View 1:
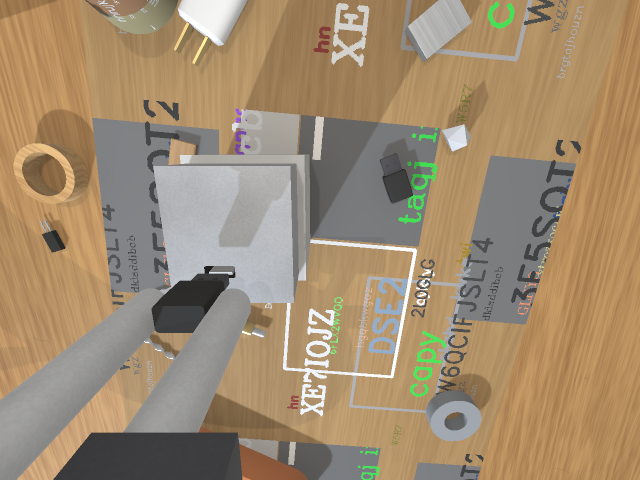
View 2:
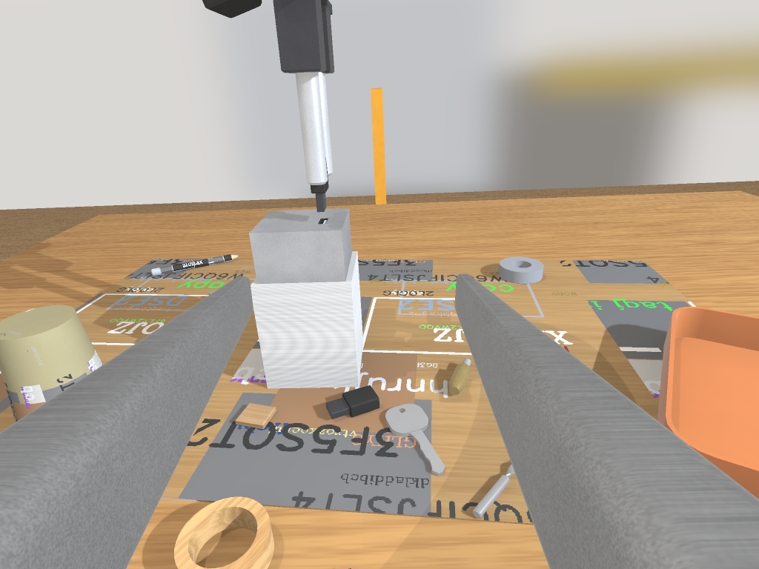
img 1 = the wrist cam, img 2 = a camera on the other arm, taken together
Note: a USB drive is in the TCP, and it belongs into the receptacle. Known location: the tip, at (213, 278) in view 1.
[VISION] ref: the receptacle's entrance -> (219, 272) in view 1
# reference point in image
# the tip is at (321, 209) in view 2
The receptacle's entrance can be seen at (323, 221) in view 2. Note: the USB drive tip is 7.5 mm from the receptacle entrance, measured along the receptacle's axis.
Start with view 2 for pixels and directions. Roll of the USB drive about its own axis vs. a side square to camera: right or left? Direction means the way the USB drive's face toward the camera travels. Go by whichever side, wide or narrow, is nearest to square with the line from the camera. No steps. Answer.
left
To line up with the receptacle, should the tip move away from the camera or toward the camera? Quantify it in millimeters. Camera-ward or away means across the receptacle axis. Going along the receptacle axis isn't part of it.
0.2 mm away
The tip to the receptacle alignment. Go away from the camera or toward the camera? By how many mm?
0.2 mm away
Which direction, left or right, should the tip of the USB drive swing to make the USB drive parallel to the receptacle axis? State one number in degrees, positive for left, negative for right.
0
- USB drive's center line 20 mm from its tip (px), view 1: (194, 302)
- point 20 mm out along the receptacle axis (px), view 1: (202, 292)
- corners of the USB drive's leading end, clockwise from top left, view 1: (197, 273), (228, 273), (229, 284), (198, 284)
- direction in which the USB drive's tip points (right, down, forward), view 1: [0.00, -0.29, 0.96]
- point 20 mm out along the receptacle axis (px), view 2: (320, 189)
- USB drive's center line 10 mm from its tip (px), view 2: (320, 193)
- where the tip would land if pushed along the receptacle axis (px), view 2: (323, 221)
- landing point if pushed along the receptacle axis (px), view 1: (219, 271)
